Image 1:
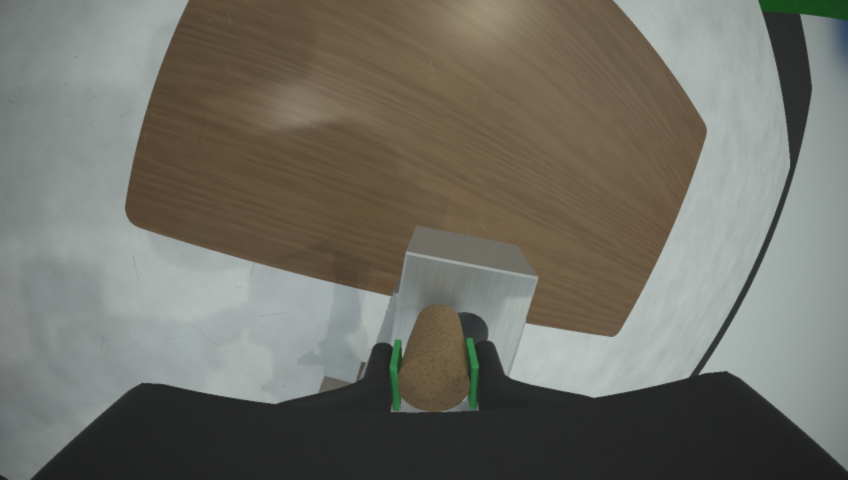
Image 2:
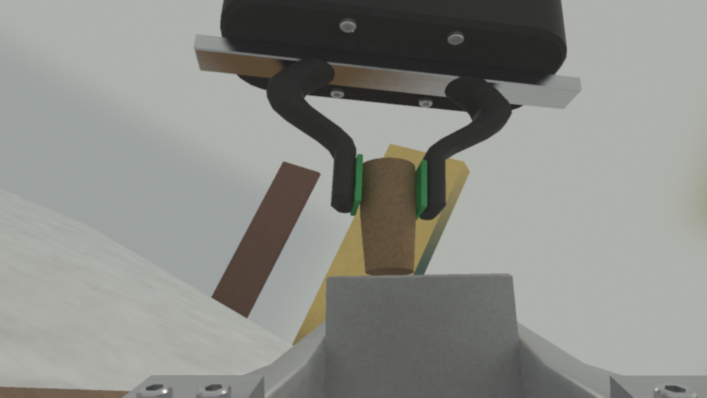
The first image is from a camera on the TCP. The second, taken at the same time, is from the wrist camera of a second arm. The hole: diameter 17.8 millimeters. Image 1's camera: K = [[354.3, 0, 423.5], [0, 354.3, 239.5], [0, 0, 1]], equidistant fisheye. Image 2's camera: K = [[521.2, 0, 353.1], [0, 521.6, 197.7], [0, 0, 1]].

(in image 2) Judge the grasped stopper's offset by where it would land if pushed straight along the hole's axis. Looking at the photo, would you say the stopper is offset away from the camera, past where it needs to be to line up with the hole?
Yes

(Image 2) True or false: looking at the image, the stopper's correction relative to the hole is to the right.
True

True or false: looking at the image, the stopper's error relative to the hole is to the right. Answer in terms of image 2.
False
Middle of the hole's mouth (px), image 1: (463, 334)
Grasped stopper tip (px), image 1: (438, 323)
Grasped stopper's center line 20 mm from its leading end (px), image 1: (435, 356)
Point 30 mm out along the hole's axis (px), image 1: (466, 386)
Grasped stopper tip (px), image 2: (389, 272)
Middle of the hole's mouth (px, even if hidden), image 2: (424, 287)
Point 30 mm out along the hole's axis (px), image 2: (420, 188)
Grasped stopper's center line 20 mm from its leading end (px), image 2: (387, 208)
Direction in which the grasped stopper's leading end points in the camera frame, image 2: [0.01, 0.95, -0.32]
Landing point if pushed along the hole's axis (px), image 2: (389, 291)
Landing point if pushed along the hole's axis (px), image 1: (438, 316)

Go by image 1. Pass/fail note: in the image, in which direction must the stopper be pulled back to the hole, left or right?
Right

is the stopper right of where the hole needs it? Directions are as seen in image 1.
no

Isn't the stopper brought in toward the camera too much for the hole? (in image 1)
Yes
